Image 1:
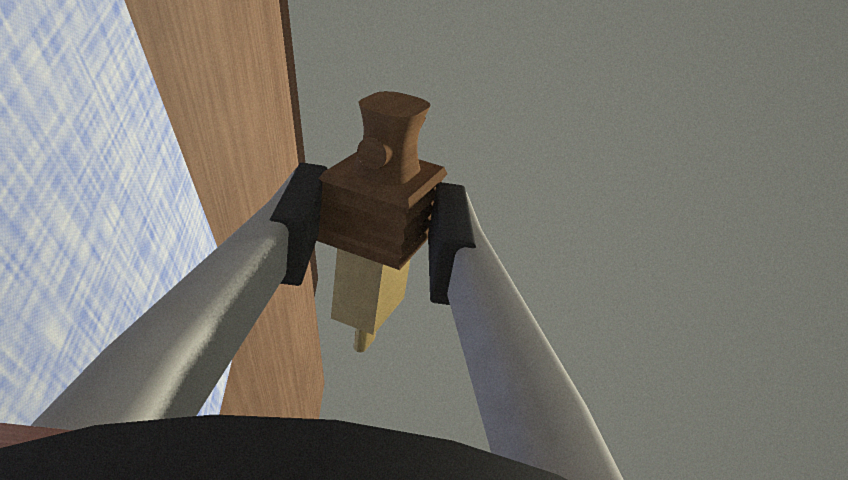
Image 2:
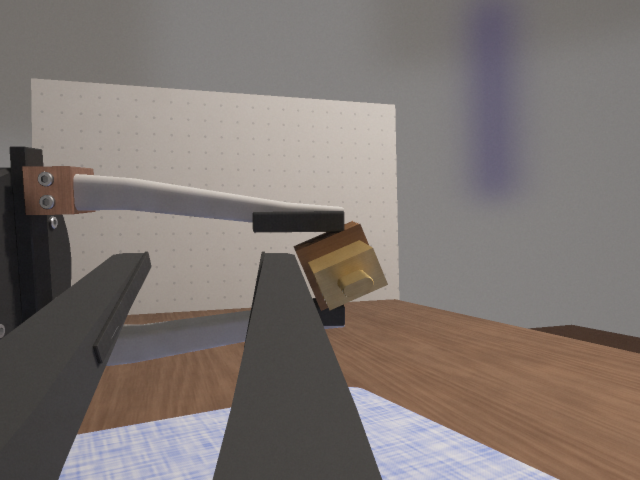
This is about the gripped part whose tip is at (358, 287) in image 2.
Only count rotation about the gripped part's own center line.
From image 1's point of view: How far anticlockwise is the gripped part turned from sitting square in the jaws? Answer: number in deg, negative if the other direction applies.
-22
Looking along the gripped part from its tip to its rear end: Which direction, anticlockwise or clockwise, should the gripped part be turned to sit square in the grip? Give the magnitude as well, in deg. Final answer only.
clockwise, 22°
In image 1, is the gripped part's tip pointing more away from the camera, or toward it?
away
